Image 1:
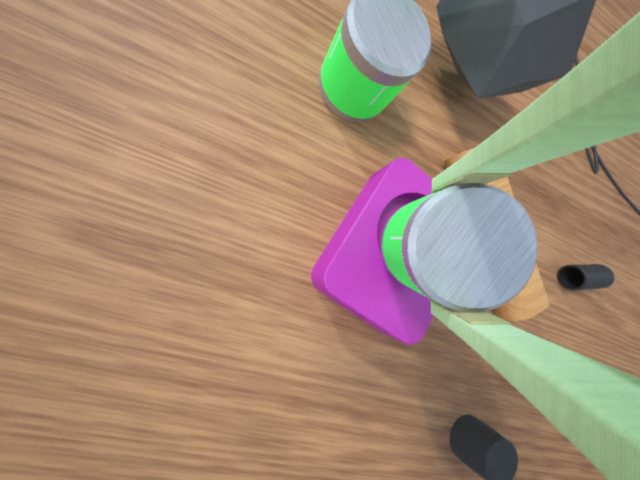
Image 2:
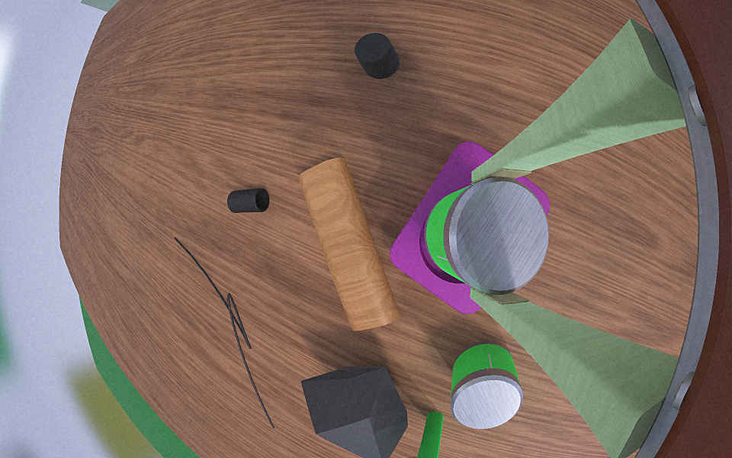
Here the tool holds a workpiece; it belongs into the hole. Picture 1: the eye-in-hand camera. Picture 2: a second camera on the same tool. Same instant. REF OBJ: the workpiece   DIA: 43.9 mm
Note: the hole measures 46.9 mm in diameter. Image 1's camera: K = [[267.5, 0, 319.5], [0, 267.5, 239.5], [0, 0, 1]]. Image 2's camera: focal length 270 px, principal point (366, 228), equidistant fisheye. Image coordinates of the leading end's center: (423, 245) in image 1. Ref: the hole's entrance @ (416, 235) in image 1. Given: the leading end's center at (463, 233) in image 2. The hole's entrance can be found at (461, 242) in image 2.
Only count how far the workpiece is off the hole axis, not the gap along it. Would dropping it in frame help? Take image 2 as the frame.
Yes
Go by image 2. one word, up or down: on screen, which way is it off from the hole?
up
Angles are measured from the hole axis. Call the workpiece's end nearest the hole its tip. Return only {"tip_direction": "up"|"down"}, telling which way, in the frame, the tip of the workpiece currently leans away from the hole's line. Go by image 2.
{"tip_direction": "down"}
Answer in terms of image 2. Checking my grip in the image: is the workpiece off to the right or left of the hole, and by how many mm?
Right, 1.0 mm
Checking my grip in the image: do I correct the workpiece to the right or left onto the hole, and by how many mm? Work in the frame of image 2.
Left, 1.0 mm
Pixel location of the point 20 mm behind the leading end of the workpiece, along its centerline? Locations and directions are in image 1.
(441, 246)
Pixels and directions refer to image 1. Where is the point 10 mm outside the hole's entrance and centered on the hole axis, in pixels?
(429, 234)
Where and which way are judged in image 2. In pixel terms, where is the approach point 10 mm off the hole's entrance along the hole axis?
(461, 244)
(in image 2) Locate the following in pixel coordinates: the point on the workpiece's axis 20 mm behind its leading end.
(478, 234)
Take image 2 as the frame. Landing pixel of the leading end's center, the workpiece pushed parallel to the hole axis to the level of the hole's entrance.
(463, 232)
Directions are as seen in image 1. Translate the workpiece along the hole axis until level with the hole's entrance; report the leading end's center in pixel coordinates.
(415, 245)
